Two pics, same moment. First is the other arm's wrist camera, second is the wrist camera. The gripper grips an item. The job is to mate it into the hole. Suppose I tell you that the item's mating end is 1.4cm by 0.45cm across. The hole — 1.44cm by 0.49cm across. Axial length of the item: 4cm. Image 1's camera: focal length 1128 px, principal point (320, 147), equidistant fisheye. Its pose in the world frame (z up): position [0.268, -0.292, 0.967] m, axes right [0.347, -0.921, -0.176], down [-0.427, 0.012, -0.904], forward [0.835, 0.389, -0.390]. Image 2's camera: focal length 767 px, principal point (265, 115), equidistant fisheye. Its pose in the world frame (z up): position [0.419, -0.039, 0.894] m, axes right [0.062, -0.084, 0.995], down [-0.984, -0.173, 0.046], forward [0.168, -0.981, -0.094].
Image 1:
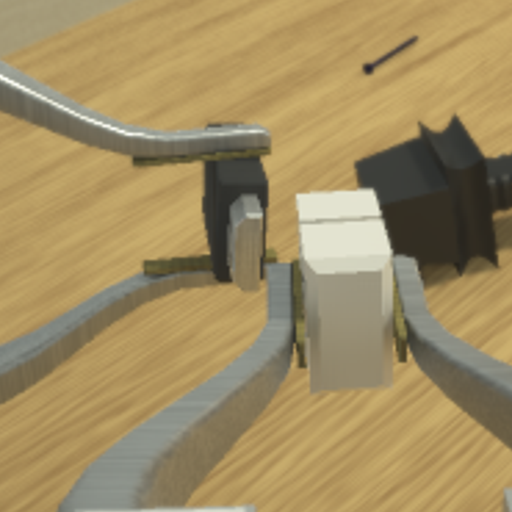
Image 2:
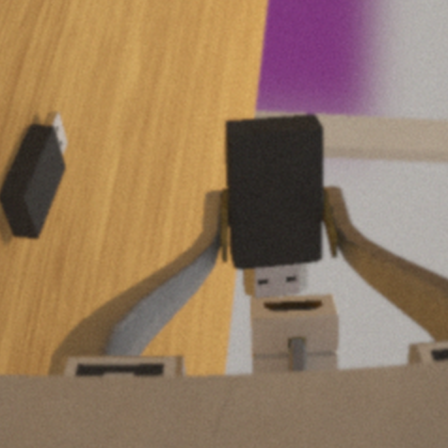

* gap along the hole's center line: 12 mm
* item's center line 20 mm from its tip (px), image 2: (274, 211)
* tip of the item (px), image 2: (276, 291)
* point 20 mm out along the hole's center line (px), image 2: (293, 231)
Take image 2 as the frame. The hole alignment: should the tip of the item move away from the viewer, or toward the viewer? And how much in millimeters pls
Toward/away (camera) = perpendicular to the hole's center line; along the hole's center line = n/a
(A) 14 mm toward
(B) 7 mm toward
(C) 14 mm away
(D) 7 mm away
C
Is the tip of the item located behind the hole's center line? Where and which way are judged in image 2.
no
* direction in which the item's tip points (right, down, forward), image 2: [0.02, 0.93, 0.36]
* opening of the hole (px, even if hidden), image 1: (336, 254)
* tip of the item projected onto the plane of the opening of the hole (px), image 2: (276, 335)
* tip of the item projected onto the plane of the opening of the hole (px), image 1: (248, 288)
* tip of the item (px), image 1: (247, 254)
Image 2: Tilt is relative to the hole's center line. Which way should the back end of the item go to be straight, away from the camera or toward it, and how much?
Away from the camera, 6 degrees.
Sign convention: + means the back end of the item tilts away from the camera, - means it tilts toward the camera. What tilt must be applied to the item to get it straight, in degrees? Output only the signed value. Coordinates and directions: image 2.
+6
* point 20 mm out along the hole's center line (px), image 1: (327, 202)
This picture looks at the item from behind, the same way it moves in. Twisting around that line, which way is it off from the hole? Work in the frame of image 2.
Counterclockwise.
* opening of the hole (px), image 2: (293, 305)
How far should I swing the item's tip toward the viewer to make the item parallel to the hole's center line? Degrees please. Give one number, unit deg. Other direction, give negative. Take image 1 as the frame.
0
